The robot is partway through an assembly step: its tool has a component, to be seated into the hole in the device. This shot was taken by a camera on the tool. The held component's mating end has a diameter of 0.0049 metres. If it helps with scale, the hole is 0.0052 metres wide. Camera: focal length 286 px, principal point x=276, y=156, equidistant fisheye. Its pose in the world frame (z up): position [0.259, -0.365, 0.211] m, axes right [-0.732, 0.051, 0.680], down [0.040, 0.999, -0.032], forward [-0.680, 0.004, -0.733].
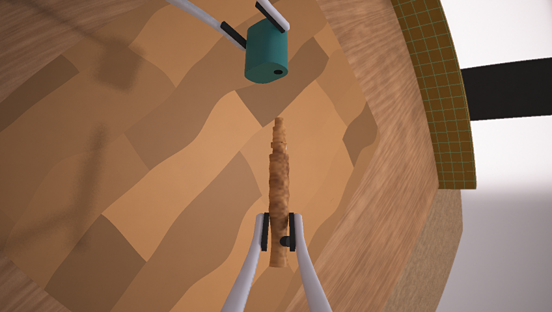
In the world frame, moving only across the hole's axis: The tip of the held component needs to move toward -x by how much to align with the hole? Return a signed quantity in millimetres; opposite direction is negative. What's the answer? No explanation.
-2.3
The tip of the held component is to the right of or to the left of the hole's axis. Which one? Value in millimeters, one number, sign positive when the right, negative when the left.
+0.6
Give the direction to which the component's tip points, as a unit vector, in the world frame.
[-0.21, -0.97, -0.14]
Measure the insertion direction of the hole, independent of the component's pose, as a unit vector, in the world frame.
[-0.21, -0.97, -0.14]
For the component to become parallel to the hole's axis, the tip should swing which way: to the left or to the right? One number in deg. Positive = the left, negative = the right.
0
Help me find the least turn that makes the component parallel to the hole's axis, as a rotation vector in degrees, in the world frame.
[0, 0, 0]
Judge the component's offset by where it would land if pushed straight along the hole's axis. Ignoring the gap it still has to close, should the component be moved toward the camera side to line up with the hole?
Yes
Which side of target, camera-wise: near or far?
Far.
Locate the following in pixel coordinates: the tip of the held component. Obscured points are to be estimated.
x=279, y=118
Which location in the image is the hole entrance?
x=278, y=72
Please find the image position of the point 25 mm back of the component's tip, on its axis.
x=279, y=164
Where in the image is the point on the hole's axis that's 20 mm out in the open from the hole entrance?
x=278, y=104
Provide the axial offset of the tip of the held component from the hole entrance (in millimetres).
27.0 mm
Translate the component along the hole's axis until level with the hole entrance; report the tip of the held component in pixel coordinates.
x=279, y=74
